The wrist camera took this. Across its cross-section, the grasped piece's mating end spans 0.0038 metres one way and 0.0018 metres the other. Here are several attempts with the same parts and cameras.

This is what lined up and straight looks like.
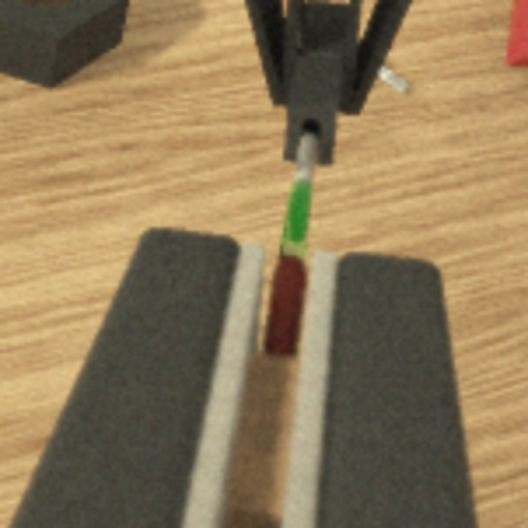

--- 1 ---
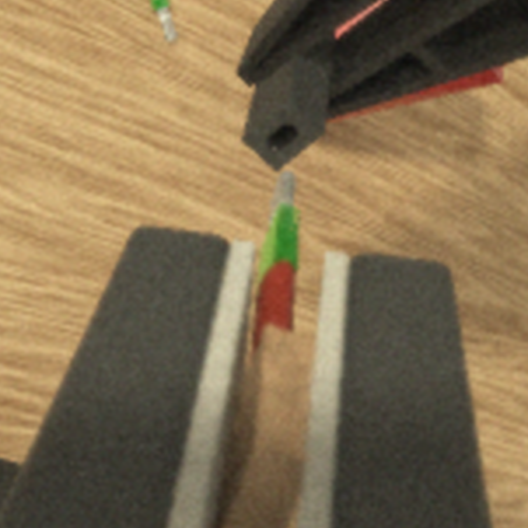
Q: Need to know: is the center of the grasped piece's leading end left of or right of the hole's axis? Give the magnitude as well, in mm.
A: 1.1 mm right
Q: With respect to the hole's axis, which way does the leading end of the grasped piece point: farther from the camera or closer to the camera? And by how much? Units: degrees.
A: 11.8° farther

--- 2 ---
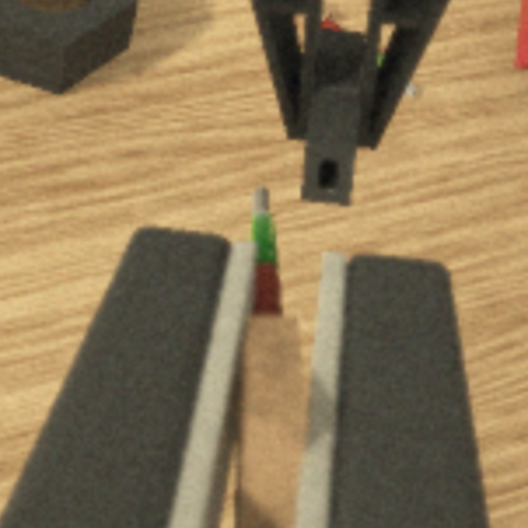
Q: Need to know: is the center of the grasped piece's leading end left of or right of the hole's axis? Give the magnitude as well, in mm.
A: 7.0 mm left
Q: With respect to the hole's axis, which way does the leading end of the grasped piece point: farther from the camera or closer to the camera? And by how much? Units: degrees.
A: 18.3° farther

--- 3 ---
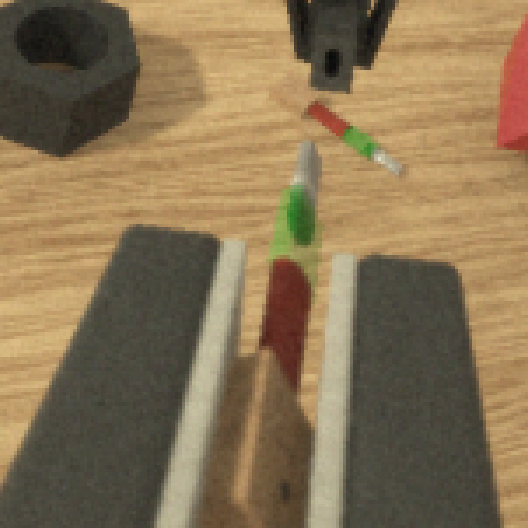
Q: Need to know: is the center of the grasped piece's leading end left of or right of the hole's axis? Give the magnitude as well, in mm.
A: 1.1 mm left
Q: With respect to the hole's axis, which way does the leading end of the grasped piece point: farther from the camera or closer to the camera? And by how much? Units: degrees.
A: 8.9° closer

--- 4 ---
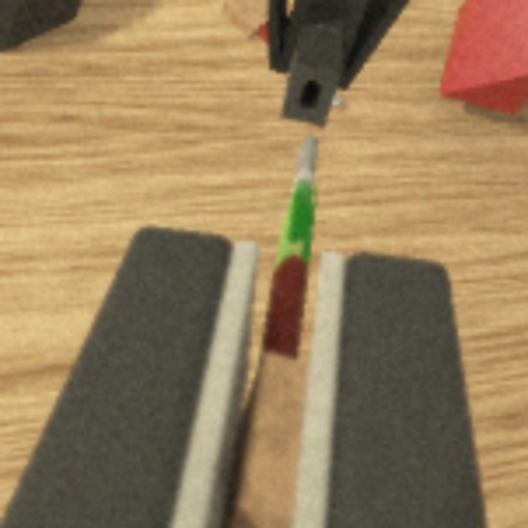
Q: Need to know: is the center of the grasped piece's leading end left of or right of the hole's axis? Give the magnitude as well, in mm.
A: 0.6 mm right
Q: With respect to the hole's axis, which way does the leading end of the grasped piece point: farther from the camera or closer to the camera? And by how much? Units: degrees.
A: 2.9° closer

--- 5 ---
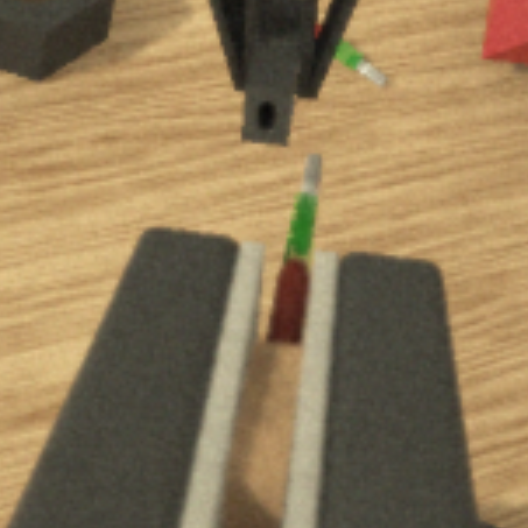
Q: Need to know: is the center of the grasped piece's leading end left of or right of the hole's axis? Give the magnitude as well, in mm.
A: 6.4 mm right
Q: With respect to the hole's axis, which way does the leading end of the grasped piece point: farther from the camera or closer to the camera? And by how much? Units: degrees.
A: 5.4° farther

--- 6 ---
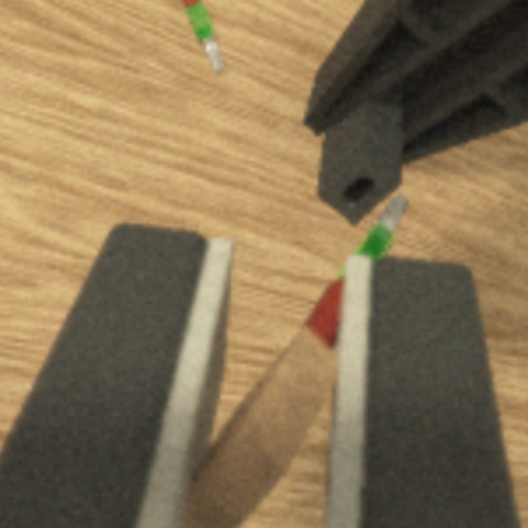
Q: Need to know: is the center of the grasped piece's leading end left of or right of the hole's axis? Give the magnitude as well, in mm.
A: 4.1 mm right
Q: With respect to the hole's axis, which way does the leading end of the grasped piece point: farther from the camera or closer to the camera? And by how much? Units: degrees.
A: 14.0° farther

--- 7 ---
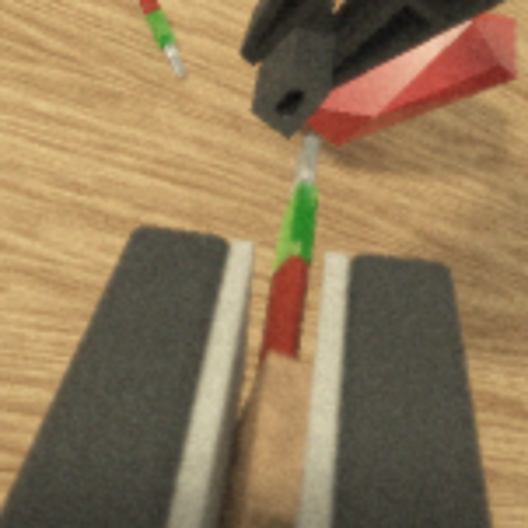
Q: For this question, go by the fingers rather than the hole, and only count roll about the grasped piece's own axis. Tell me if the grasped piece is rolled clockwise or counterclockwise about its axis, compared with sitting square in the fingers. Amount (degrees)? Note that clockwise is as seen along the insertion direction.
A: 15.8° clockwise
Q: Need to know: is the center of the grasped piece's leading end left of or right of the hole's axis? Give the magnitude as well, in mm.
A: 2.5 mm right
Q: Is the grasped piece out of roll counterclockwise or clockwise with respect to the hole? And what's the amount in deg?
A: 18.4° counterclockwise
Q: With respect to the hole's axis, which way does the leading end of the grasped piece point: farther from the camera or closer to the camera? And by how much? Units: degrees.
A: 3.0° closer
